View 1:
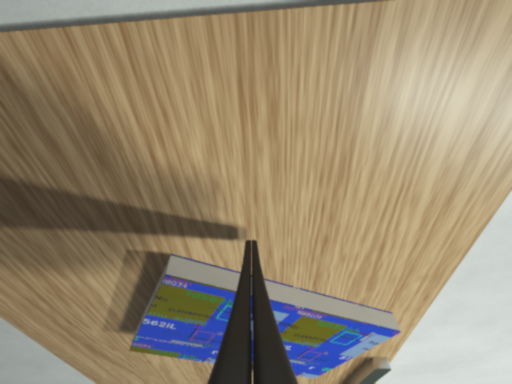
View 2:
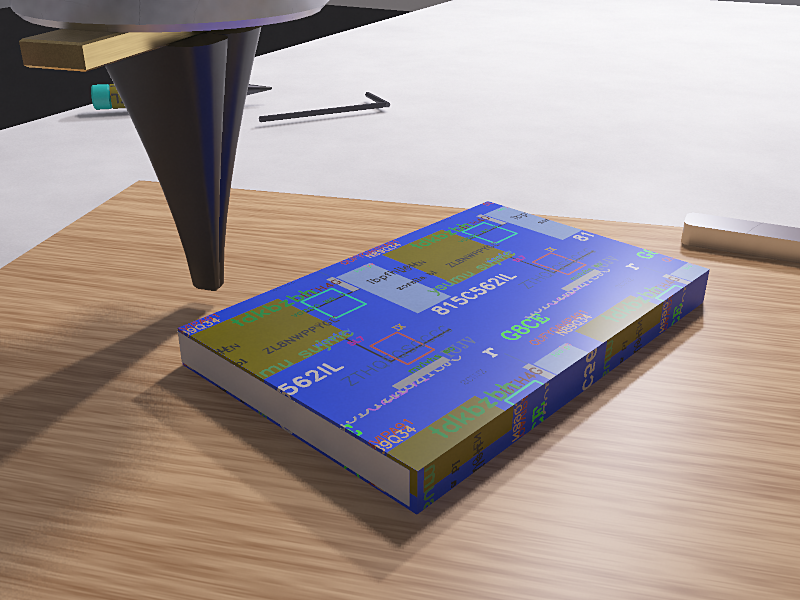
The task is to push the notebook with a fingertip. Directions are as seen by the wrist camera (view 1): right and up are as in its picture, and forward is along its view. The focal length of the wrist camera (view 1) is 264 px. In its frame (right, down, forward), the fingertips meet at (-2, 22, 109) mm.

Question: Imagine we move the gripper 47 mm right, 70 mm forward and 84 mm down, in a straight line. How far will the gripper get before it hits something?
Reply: About 33 mm
